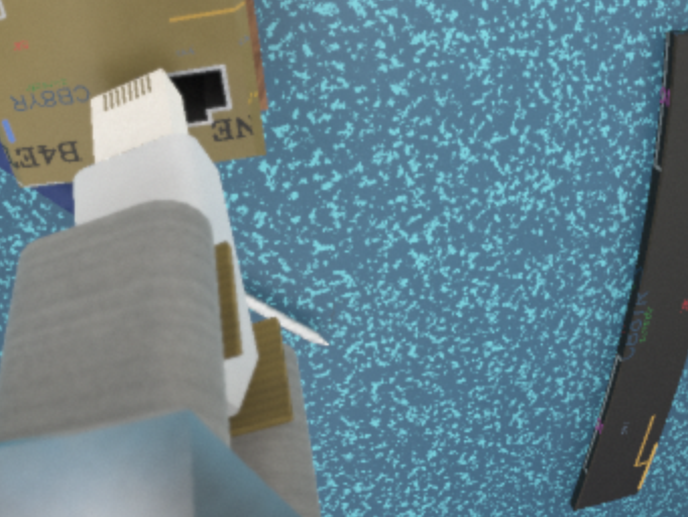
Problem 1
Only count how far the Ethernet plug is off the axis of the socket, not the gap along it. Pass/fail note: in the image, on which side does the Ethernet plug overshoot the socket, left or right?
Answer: Left
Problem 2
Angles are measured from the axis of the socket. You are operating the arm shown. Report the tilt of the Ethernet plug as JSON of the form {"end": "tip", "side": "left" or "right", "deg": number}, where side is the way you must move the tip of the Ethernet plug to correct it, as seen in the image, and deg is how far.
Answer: {"end": "tip", "side": "right", "deg": 7}
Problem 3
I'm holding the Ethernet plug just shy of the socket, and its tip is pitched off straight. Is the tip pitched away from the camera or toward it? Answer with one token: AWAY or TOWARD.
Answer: TOWARD
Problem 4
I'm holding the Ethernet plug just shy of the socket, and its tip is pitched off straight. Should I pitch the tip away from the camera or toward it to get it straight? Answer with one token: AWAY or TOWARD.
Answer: AWAY
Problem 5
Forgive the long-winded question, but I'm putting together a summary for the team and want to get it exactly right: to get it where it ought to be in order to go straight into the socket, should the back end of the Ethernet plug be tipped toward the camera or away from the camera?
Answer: Toward
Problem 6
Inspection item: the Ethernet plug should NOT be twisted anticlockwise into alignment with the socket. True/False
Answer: True
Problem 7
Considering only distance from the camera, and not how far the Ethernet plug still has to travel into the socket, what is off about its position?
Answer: It is too close to the camera
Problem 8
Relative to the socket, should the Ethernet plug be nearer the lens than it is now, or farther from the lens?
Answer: Farther
